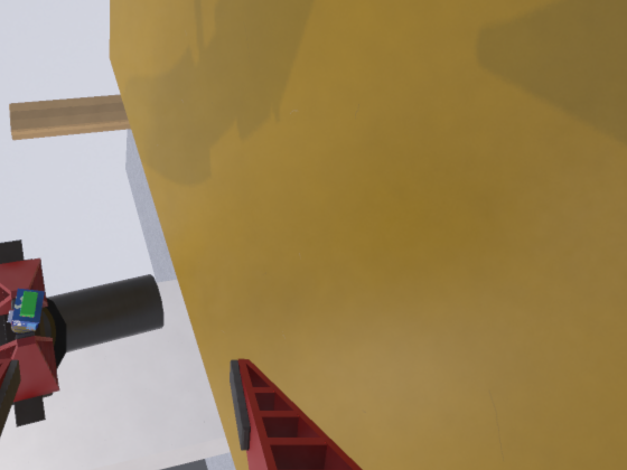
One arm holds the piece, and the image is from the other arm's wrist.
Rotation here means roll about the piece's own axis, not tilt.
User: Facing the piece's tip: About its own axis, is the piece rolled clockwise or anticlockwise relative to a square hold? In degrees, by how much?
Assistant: clockwise, 17°
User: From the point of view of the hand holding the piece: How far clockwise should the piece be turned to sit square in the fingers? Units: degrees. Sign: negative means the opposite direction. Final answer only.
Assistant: +17
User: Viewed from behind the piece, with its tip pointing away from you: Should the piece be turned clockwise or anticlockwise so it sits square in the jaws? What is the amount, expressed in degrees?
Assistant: clockwise, 17°
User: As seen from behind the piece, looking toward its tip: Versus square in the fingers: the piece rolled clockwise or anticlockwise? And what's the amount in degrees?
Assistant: anticlockwise, 17°
